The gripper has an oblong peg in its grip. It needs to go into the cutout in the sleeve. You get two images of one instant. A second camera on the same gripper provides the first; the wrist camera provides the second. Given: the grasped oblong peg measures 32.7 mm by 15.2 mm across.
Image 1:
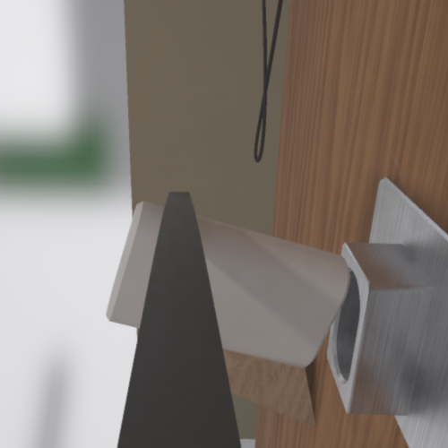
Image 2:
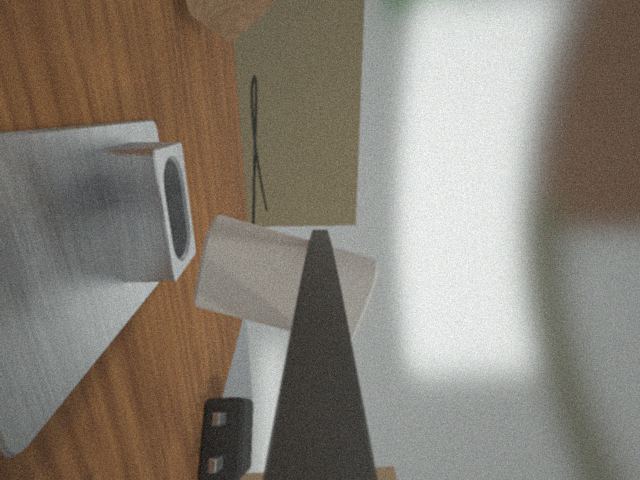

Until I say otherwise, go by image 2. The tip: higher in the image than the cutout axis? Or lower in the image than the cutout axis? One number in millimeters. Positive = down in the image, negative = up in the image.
17
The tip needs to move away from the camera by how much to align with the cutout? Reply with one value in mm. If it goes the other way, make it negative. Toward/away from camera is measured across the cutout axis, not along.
8
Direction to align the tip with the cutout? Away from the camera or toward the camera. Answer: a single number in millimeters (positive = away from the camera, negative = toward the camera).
8
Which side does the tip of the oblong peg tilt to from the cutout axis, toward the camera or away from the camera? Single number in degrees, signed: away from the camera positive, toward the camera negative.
-3
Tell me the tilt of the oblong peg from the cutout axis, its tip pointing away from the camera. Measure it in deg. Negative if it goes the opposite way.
-3
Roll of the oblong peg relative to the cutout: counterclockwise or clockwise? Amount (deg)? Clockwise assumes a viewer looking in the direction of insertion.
1 deg counterclockwise
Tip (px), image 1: (323, 313)
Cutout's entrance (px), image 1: (345, 326)
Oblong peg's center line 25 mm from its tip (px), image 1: (232, 289)
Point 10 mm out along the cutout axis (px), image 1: (310, 325)
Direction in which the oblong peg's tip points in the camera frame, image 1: [0.96, 0.26, 0.12]
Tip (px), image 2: (205, 260)
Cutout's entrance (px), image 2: (178, 209)
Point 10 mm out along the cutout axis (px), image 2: (207, 209)
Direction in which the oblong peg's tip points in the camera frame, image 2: [-0.96, -0.27, -0.10]
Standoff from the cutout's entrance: 11 mm
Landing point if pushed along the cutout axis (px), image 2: (171, 261)
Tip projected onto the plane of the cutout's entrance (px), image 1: (365, 314)
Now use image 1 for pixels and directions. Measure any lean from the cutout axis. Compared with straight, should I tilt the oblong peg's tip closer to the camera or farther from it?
Closer to the camera.
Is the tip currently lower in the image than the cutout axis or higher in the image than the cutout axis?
Higher
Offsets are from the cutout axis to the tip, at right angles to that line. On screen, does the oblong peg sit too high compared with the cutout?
Yes
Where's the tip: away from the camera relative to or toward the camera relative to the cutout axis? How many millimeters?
19 mm toward
